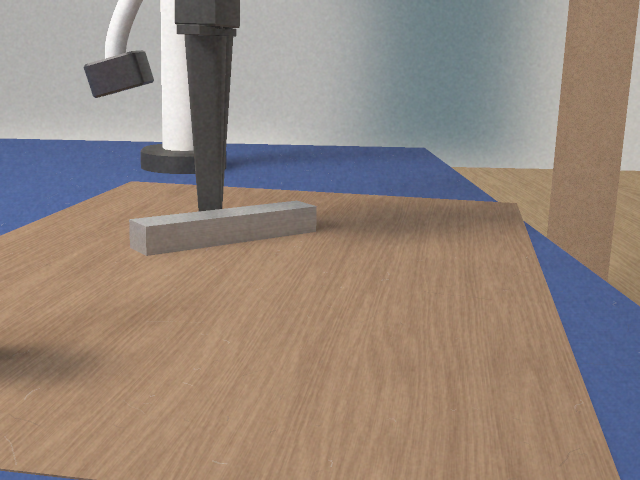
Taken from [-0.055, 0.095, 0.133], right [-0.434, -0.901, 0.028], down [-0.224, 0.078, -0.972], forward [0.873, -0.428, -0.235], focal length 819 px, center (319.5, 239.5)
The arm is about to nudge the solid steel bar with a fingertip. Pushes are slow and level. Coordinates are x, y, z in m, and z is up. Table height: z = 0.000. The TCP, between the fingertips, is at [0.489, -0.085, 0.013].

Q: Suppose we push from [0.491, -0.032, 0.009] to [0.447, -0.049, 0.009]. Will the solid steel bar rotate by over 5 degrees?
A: Yes.
